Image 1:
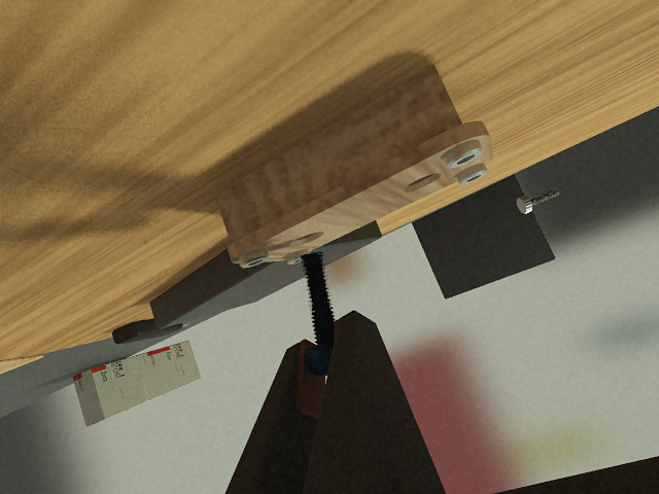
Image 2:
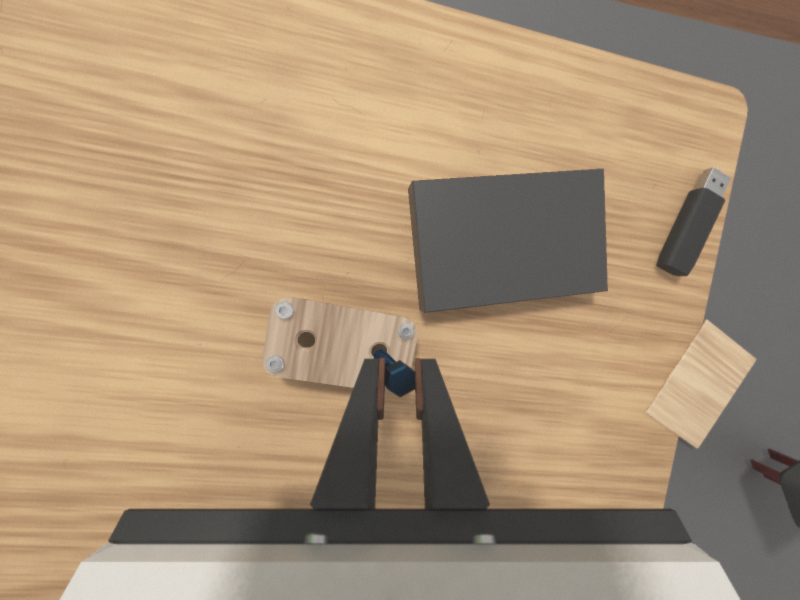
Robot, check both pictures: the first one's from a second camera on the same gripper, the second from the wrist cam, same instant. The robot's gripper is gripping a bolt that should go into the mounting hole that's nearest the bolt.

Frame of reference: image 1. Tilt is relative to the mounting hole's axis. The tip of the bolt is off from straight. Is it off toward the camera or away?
toward
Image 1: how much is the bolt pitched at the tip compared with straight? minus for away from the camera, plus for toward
+5°
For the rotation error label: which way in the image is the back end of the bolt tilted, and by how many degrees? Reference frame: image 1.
Left, 11°
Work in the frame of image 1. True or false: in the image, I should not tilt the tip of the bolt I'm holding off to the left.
False
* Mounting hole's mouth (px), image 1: (306, 239)
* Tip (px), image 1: (311, 253)
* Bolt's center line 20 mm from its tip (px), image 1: (326, 336)
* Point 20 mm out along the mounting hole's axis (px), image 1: (336, 316)
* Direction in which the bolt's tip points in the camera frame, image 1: [-0.18, -0.98, 0.09]
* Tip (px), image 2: (380, 355)
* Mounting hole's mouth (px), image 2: (379, 352)
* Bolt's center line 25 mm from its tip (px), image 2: (400, 378)
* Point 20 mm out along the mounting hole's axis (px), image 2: (382, 367)
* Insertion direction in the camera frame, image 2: [-0.13, -0.08, 0.99]
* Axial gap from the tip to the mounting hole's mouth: 4 mm
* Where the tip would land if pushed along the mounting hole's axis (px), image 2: (379, 353)
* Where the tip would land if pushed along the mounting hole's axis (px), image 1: (305, 239)
